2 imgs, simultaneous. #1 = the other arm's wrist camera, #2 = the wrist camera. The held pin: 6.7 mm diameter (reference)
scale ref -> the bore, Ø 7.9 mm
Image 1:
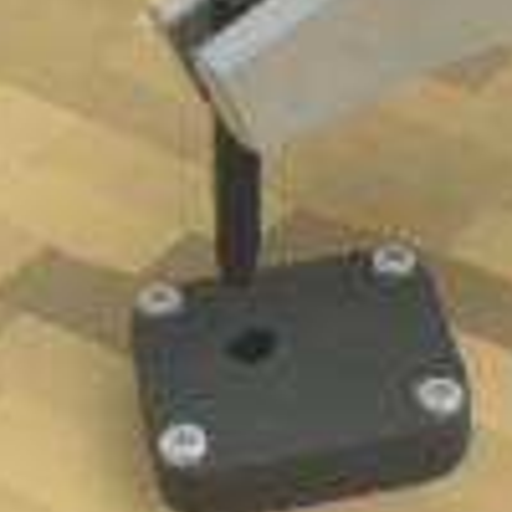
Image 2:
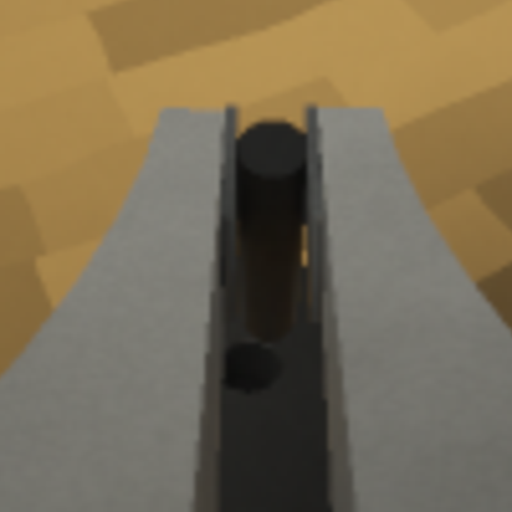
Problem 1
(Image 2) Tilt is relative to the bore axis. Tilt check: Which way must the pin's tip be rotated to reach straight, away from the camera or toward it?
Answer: The tip must be rotated 9.3° toward the camera.
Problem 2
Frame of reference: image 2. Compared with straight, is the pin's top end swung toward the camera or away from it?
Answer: The top end is swung toward the camera.
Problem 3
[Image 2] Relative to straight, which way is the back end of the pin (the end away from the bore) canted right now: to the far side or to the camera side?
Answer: Camera side
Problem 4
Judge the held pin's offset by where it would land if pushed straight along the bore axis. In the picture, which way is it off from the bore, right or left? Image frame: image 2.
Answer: right
